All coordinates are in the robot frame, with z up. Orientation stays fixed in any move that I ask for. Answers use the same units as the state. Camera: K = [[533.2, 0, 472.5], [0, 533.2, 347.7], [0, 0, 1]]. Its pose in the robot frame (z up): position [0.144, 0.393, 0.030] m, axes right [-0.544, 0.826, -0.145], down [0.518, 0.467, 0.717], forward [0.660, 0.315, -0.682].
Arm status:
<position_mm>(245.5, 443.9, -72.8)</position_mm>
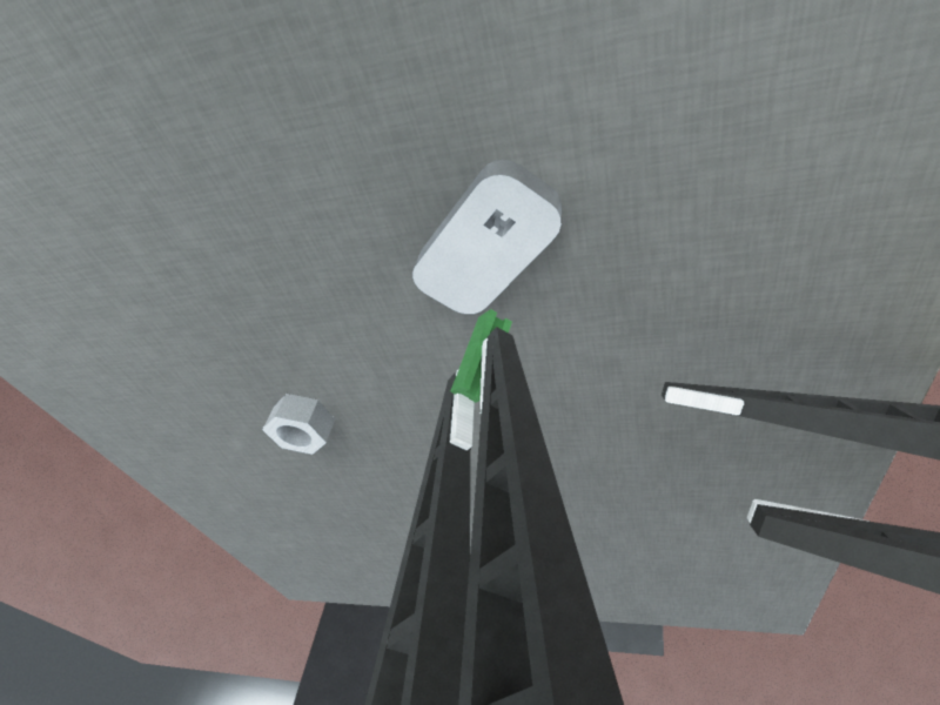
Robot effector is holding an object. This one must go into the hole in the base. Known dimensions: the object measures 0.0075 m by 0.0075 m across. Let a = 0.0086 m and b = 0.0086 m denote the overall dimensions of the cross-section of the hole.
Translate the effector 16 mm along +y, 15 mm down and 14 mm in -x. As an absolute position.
(231.5, 459.9, -87.8)
